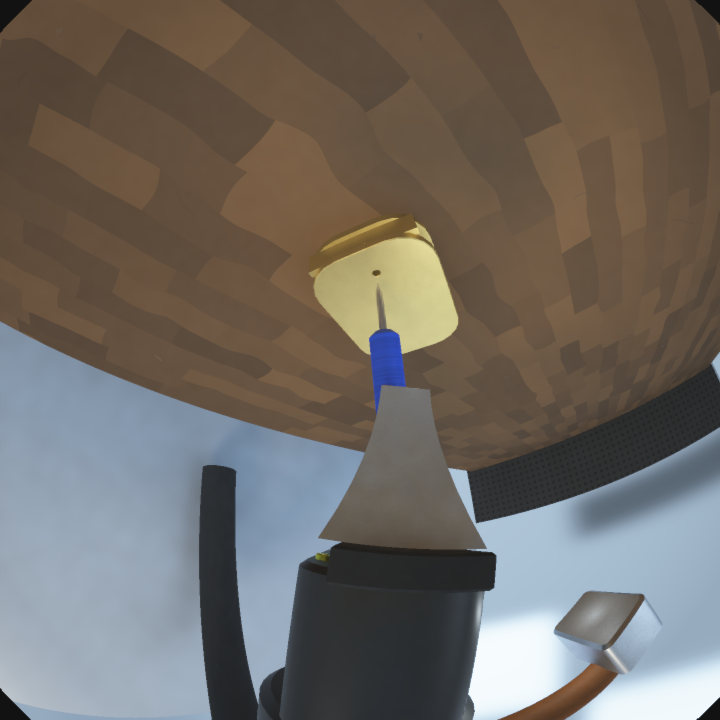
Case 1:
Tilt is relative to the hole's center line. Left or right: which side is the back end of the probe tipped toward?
Left
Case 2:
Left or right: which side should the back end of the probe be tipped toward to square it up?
Right
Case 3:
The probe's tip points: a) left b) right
b
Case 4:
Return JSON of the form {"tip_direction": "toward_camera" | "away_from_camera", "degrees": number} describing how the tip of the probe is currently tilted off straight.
{"tip_direction": "toward_camera", "degrees": 16.9}
